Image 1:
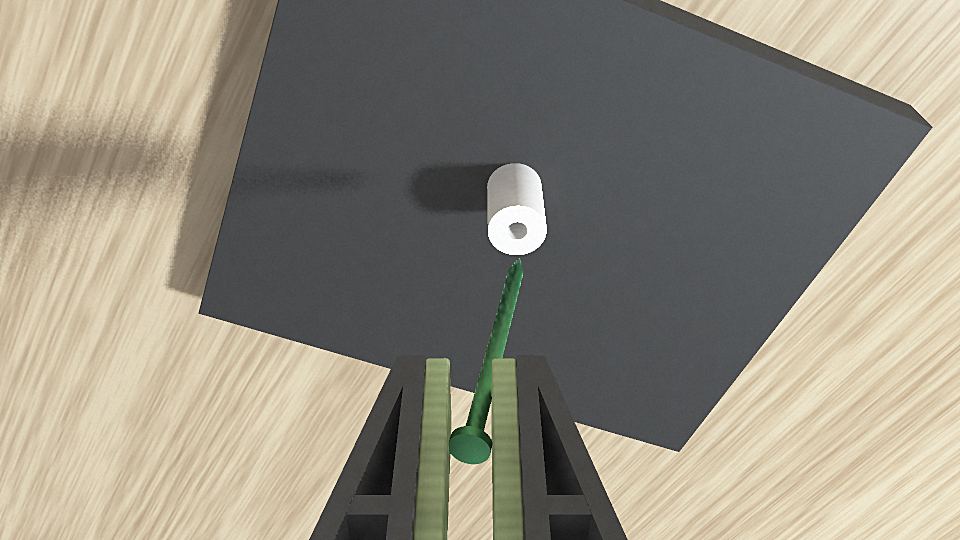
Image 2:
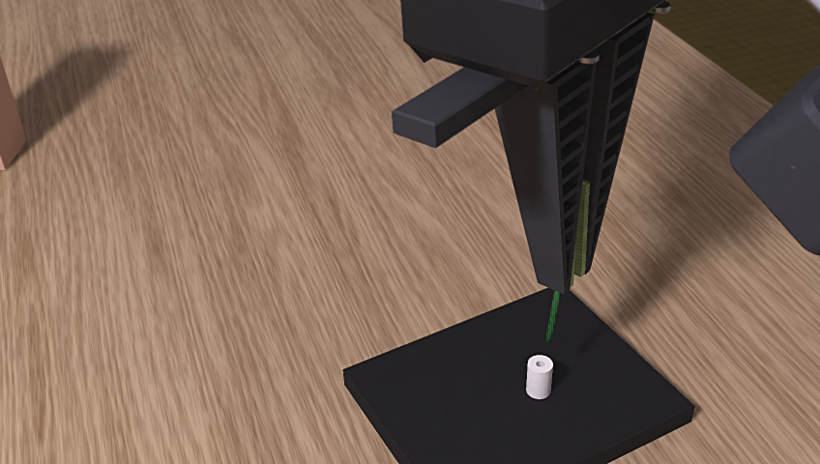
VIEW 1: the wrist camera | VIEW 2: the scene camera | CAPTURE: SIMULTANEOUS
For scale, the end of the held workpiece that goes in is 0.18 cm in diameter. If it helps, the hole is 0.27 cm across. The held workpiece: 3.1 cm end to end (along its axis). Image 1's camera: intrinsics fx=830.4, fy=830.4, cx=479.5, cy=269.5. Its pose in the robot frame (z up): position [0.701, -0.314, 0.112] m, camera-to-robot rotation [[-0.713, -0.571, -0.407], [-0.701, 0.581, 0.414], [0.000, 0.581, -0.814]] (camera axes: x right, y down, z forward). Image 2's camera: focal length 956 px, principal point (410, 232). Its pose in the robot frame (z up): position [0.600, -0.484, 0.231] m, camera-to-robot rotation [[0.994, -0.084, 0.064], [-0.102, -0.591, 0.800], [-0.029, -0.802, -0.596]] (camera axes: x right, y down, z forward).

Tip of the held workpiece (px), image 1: (519, 259)
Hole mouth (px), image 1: (517, 230)
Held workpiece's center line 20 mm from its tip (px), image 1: (490, 368)
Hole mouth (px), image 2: (540, 363)
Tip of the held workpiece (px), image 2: (547, 344)
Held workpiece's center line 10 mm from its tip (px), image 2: (552, 316)
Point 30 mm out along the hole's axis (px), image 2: (545, 290)
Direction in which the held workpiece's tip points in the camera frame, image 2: [-0.09, 0.88, 0.47]
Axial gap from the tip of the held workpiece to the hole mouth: 9.4 mm
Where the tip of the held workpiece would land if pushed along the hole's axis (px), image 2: (545, 366)
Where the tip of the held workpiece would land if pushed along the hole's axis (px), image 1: (516, 218)
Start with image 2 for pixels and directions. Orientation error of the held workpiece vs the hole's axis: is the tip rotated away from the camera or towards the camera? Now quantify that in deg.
9° towards
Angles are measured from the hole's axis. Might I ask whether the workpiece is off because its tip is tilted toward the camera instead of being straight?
Yes
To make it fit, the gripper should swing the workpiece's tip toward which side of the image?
Right
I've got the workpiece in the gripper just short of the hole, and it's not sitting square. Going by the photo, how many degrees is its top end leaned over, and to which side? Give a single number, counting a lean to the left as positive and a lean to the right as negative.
-5°
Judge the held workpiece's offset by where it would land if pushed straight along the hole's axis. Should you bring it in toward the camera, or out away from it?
Out away from it
